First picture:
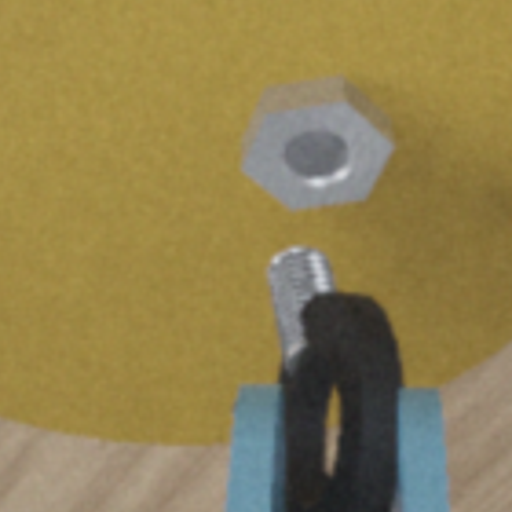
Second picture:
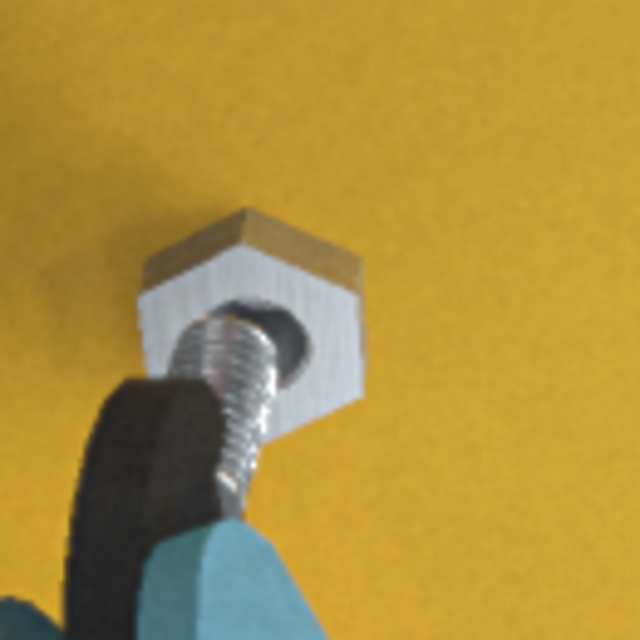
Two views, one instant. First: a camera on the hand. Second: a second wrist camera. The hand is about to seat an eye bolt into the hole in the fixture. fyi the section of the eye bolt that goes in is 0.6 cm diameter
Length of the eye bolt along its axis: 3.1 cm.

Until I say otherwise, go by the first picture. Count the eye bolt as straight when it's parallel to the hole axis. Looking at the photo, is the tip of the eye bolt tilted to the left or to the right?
To the left.
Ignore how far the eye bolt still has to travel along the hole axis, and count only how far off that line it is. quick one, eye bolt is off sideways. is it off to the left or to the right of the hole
to the left
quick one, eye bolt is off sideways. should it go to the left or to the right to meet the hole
to the right
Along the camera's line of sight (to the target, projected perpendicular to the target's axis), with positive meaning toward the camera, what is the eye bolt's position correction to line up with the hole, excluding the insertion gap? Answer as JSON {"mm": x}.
{"mm": 5.7}
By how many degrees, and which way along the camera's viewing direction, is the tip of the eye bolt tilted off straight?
2° away from the camera
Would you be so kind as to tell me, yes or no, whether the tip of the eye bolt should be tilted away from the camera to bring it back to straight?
No
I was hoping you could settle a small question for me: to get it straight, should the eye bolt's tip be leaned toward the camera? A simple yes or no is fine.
Yes
